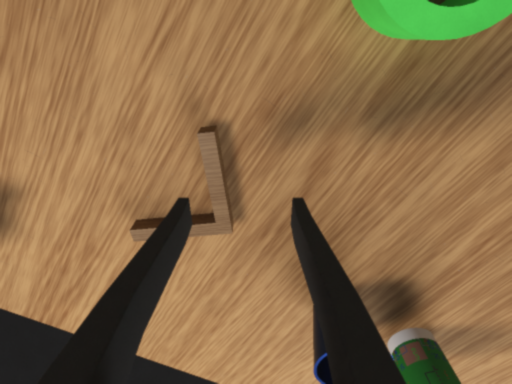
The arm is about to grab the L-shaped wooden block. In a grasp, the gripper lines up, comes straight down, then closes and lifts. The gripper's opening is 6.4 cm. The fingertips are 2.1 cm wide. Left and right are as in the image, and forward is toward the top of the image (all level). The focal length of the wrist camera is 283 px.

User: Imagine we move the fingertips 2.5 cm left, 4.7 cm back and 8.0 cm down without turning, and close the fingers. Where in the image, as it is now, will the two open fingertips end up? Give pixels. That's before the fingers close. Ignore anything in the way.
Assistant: [186, 207] and [253, 207]

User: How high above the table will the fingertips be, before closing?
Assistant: 1.4 cm

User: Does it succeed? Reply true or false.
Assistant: true

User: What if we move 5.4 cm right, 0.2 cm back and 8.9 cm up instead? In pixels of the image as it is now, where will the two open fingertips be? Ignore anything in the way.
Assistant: [290, 348] and [464, 349]

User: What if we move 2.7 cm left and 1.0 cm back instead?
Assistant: [151, 224] and [249, 224]
